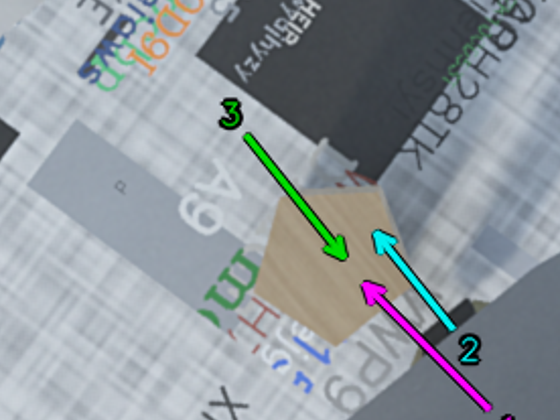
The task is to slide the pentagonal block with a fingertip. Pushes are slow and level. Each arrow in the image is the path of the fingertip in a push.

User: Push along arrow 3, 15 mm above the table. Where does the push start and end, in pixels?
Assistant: From [247, 136] to [343, 256]

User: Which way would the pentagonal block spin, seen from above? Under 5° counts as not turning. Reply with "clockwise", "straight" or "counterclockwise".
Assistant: straight
